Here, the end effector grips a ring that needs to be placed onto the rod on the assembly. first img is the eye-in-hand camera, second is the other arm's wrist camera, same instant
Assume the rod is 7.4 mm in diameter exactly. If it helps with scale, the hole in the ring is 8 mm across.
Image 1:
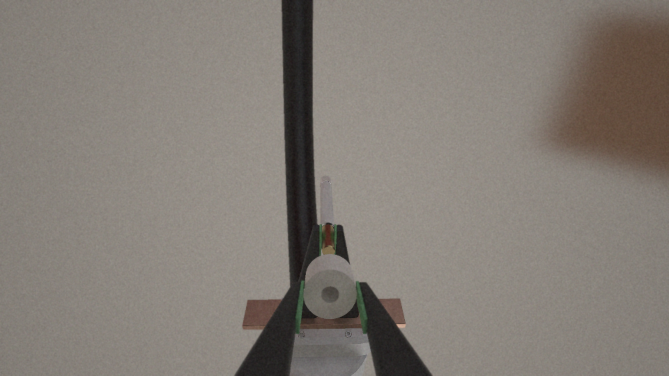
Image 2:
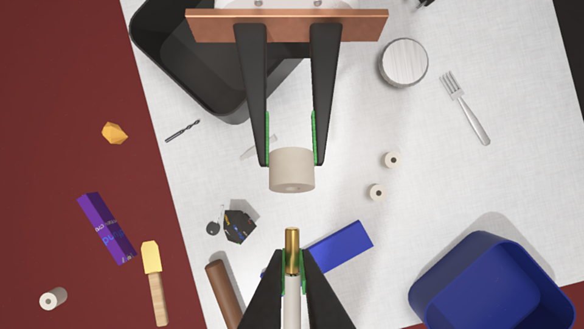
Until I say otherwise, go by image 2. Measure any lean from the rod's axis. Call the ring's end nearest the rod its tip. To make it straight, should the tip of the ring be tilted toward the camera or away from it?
The tip should be tilted 16.5° away from the camera.
